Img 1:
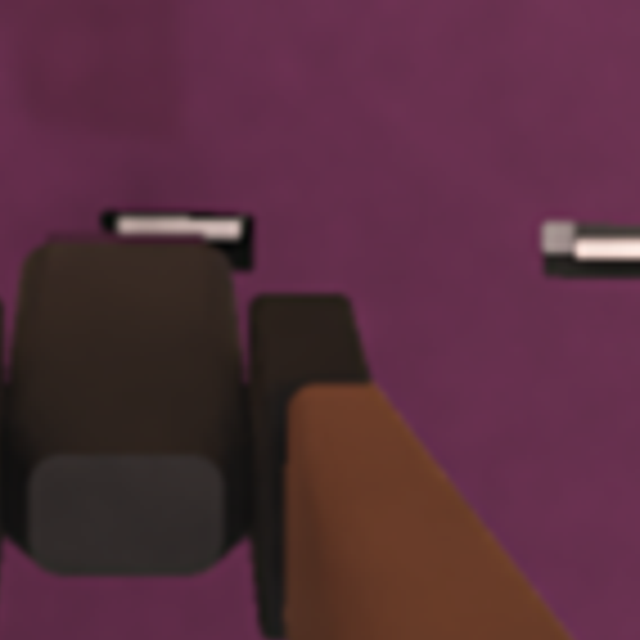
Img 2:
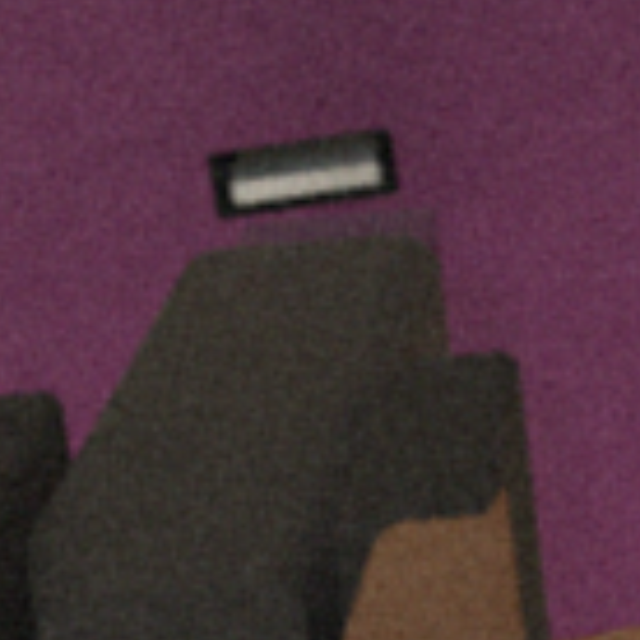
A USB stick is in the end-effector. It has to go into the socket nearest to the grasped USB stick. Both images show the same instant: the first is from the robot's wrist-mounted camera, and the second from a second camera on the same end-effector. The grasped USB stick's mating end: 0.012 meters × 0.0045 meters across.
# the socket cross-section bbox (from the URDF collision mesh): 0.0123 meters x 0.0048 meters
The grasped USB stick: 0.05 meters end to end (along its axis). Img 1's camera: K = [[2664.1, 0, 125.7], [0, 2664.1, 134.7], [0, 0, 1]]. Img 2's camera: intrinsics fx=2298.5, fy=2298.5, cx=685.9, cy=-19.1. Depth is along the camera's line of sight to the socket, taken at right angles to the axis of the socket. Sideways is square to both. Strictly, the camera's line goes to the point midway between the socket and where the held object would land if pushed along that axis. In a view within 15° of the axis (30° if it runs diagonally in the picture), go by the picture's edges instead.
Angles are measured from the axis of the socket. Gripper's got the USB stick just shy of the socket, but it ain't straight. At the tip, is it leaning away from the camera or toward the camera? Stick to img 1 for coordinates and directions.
Away
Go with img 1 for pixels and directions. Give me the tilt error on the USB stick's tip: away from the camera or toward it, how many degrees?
Away from the camera, 4°
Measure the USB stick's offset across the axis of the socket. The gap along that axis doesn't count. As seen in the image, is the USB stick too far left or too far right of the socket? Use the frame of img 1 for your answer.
Too far left
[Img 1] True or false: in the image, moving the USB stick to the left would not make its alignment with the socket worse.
False
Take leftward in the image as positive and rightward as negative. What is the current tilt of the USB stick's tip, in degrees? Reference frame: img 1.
8°
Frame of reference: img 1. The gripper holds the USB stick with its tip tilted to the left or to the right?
The tip is tilted to the left.
